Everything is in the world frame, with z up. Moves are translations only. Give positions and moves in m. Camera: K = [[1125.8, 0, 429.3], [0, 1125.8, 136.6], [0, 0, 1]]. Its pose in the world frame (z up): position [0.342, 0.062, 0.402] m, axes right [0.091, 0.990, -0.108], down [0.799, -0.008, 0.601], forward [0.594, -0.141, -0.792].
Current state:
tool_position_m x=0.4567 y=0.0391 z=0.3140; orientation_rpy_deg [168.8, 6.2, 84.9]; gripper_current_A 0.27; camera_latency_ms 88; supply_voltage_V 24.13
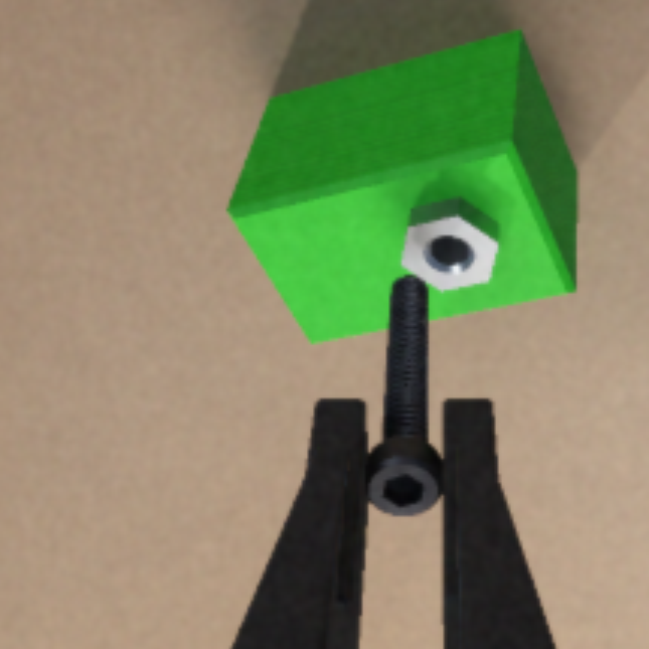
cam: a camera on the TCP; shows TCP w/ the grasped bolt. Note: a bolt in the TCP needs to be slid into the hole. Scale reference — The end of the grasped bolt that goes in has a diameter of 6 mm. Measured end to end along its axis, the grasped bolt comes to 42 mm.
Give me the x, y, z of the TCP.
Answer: x=0.4567 y=0.0391 z=0.3140
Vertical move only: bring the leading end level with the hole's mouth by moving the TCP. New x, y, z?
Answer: x=0.4567 y=0.0391 z=0.3092
